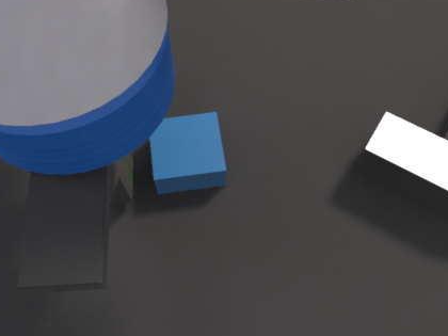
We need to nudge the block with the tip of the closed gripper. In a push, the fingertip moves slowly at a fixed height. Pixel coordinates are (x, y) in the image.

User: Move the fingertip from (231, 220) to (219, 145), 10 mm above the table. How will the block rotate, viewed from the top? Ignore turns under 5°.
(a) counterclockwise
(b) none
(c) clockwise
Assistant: a
